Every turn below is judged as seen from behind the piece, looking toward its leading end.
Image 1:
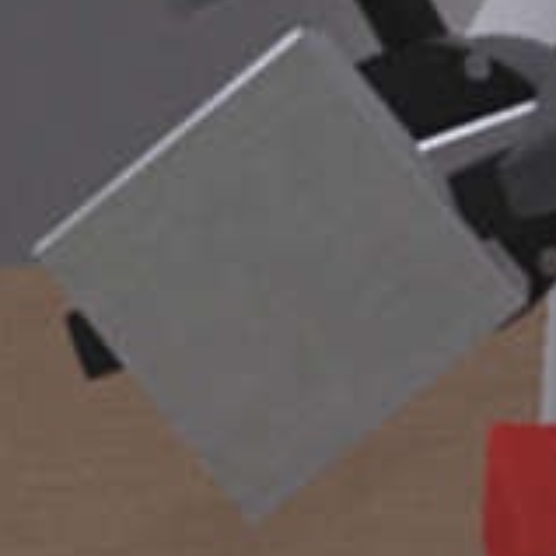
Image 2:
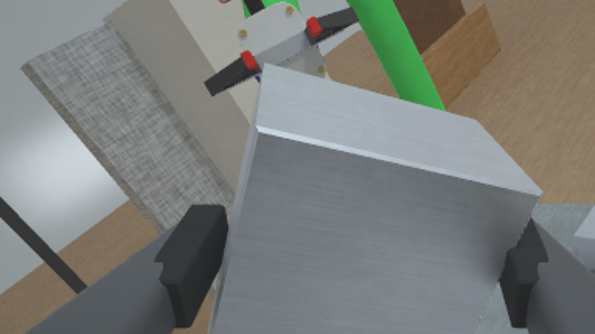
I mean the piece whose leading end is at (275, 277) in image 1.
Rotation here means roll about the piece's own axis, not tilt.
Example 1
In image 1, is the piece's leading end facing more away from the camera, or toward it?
Toward

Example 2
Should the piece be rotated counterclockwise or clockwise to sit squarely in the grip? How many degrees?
19 deg counterclockwise

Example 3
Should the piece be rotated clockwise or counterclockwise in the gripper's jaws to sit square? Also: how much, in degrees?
19 deg counterclockwise
